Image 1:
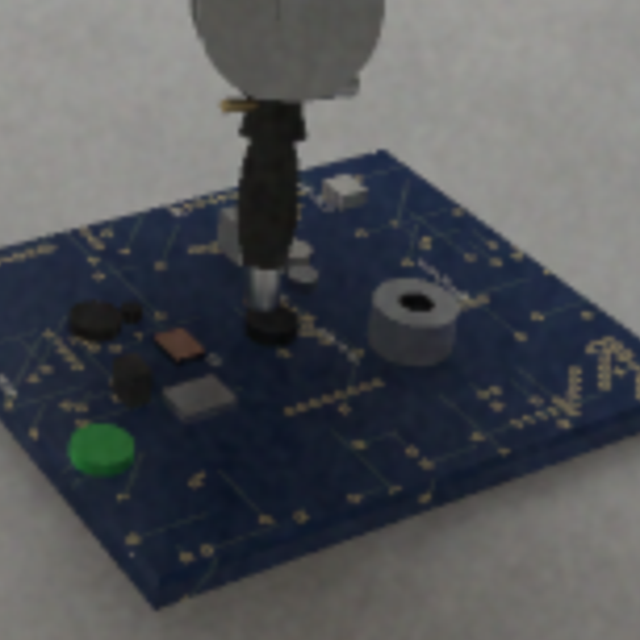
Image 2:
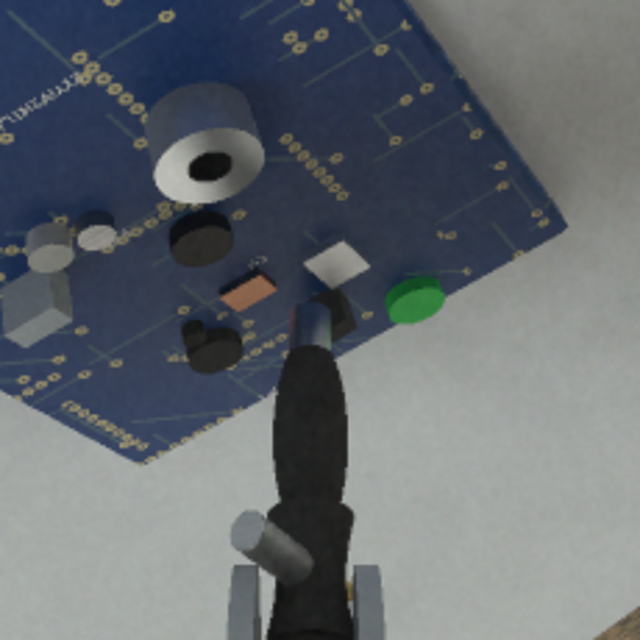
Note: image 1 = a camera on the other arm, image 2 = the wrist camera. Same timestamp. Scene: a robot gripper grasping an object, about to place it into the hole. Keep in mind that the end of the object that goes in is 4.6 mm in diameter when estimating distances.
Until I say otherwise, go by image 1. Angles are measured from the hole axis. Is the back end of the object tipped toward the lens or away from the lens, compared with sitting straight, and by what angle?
Away from the lens, 14.8°
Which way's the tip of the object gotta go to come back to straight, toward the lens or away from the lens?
Away
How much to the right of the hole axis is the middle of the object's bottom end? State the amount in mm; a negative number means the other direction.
-19.8
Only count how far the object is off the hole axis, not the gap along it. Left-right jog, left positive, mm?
-19.8 mm
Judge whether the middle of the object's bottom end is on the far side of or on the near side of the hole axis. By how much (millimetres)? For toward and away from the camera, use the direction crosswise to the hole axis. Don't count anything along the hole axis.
13.9 mm to the near side
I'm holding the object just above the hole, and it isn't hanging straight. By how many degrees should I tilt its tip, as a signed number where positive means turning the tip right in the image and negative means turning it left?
-3.9°
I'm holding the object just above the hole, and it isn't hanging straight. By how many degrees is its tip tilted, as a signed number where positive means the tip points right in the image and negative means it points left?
3.9°
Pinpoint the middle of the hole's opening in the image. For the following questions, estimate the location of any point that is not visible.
(416, 302)
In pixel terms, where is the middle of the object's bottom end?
(261, 304)
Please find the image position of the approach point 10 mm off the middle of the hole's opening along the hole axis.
(427, 240)
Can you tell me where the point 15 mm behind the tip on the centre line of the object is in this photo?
(268, 193)
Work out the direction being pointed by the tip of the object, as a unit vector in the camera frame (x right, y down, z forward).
[-0.03, 0.96, 0.27]
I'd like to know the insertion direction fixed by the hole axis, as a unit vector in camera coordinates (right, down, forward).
[-0.04, 0.86, 0.51]
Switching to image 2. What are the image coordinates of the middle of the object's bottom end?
(310, 312)
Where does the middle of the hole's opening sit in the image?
(210, 166)
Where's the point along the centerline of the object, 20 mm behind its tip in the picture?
(310, 489)
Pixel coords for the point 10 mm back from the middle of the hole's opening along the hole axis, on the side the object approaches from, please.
(231, 245)
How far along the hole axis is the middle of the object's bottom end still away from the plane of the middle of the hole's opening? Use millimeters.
5.1 mm
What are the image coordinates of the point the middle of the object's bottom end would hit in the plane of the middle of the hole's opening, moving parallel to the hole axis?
(298, 275)
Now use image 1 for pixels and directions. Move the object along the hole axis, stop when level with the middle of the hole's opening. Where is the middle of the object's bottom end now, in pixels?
(257, 336)
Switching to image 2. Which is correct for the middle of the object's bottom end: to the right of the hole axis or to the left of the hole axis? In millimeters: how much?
5.9 mm right
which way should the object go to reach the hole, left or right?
left
